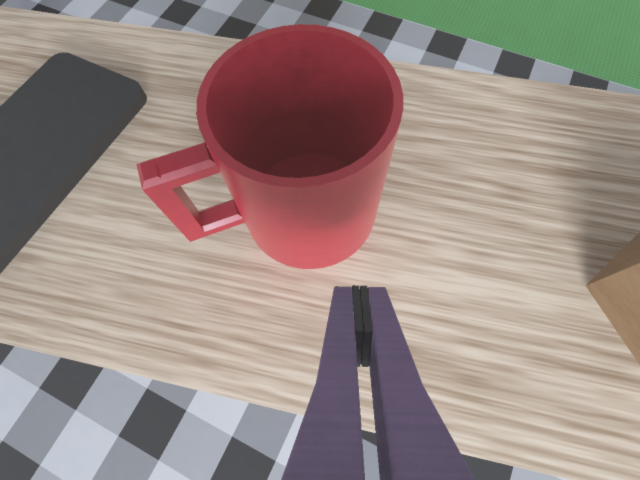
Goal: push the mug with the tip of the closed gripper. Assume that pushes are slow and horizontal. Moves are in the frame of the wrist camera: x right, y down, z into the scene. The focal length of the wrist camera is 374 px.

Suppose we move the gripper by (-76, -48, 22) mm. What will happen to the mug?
It slides, and turns clockwise by about 15° (seen from above).

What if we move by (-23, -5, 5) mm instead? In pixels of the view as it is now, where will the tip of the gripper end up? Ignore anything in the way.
(288, 284)

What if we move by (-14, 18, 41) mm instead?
(316, 328)

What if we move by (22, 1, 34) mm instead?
(401, 291)

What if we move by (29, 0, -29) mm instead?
(487, 322)
